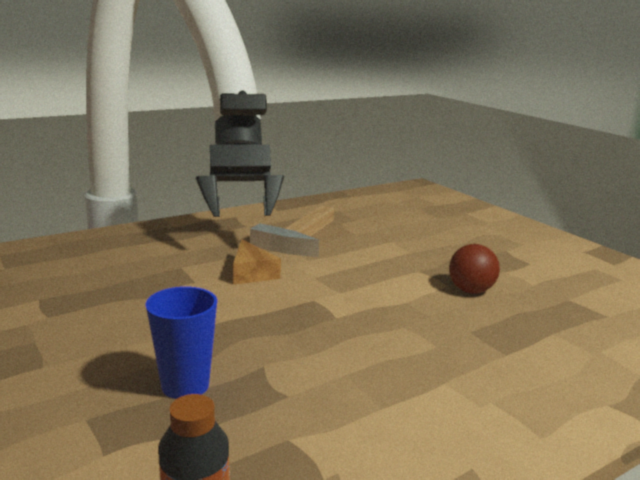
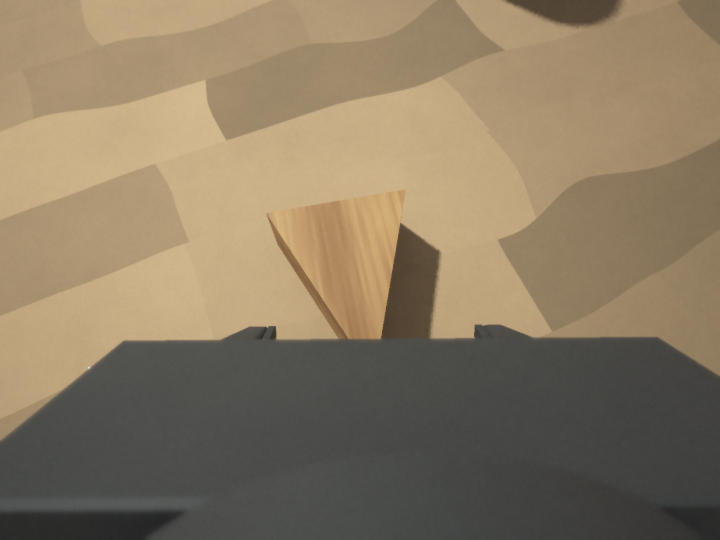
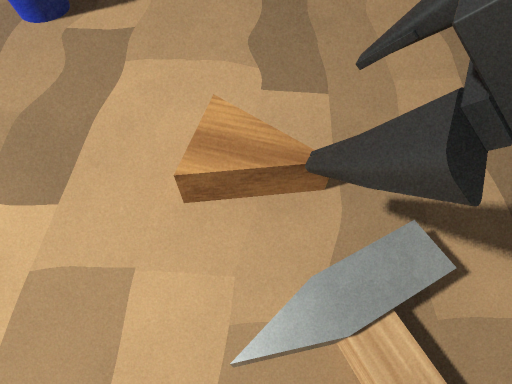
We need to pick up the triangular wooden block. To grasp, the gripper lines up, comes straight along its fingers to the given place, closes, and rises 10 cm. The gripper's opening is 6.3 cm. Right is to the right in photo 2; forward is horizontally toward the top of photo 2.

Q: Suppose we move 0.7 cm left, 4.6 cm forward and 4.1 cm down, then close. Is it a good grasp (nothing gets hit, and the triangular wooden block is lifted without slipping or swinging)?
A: Yes.
